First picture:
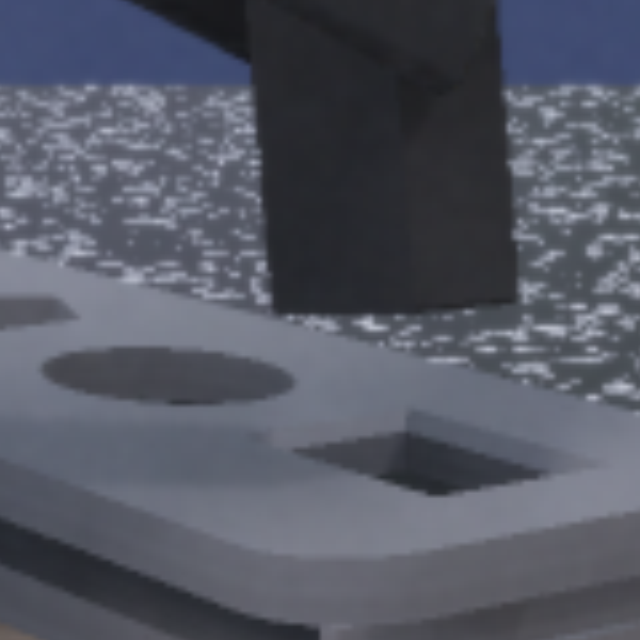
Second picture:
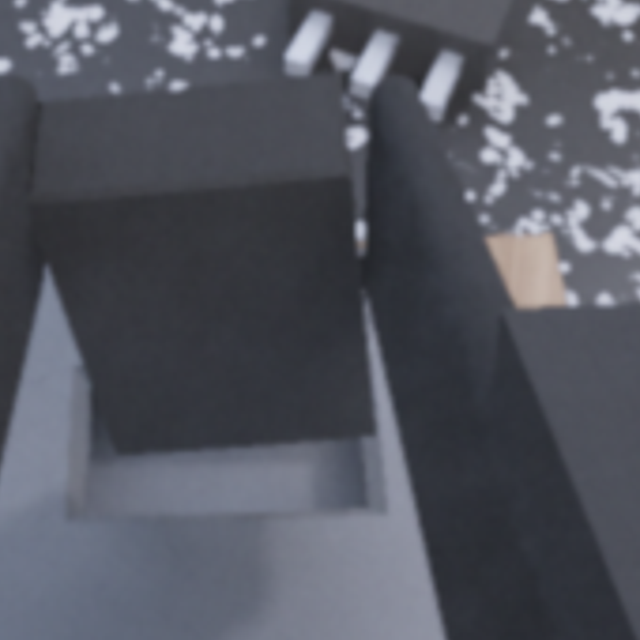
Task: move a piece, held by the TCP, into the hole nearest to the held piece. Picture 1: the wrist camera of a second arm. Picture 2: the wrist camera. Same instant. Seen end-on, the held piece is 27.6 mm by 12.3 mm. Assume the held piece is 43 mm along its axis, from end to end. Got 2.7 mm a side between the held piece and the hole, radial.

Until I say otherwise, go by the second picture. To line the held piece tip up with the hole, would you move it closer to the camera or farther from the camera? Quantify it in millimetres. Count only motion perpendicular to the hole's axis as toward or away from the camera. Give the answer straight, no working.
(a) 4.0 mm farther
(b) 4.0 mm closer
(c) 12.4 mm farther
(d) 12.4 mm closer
a

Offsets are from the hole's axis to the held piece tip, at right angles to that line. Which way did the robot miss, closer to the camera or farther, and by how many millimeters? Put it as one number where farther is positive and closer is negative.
-4.0 mm

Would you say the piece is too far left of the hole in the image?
No

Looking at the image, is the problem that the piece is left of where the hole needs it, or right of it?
It's right of it.

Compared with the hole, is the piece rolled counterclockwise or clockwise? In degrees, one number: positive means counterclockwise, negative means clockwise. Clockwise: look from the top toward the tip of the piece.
-1

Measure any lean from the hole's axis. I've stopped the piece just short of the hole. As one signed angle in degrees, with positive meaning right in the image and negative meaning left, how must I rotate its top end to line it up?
8°

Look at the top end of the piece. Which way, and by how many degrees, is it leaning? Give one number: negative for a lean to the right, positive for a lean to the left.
+8°

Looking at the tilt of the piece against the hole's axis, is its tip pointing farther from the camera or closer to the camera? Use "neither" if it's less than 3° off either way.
neither

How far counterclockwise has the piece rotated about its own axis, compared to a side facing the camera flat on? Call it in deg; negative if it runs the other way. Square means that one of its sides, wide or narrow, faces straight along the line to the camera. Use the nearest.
-10
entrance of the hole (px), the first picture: (420, 449)
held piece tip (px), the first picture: (393, 309)
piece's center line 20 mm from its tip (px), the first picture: (377, 110)
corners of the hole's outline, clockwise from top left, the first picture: (263, 435), (403, 413), (585, 464), (440, 490)
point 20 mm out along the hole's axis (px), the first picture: (415, 257)
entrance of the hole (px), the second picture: (225, 439)
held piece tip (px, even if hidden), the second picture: (245, 402)
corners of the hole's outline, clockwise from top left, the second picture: (87, 378), (358, 374), (370, 500), (83, 505)
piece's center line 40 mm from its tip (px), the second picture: (191, 157)
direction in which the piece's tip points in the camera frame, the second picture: [0.14, 0.76, 0.63]
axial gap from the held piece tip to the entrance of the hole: 15.4 mm
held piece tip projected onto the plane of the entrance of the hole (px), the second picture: (242, 469)
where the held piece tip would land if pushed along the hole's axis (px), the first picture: (397, 458)
